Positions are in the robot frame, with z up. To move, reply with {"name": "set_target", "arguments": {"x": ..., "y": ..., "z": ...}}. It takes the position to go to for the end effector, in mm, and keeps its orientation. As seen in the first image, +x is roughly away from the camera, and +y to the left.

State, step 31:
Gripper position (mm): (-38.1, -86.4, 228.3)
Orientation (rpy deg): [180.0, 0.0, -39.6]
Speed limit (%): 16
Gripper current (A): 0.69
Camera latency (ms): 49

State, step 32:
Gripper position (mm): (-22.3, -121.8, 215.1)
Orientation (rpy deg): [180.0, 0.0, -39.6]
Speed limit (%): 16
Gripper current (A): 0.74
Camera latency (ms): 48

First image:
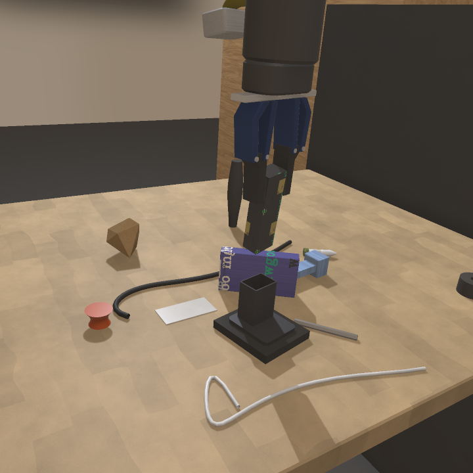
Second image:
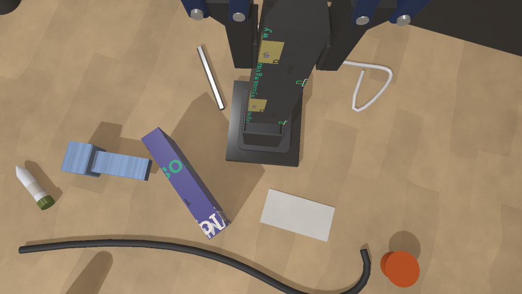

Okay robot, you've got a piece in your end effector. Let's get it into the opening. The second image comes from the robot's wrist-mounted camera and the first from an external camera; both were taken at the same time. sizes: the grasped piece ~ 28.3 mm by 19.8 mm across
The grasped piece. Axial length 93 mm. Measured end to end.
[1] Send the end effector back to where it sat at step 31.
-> {"name": "set_target", "arguments": {"x": -38.1, "y": -86.4, "z": 228.3}}
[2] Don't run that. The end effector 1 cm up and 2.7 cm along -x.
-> {"name": "set_target", "arguments": {"x": -49.3, "y": -121.8, "z": 225.1}}
